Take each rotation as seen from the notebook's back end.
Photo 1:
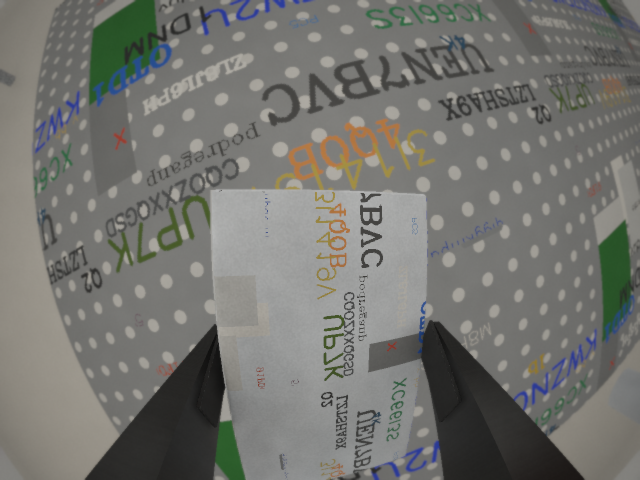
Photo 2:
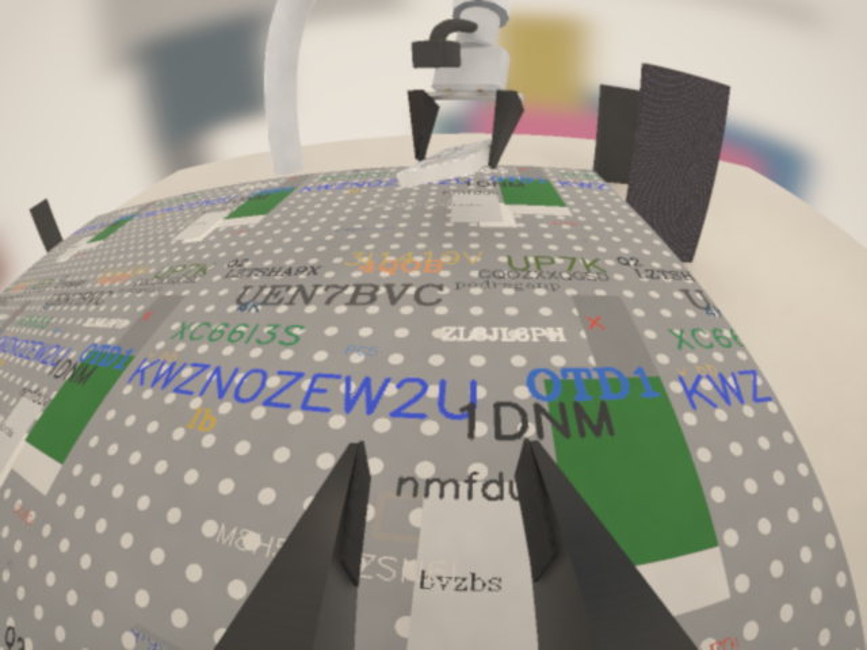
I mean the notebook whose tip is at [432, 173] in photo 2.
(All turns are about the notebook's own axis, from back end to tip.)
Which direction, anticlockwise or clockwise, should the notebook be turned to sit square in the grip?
anticlockwise
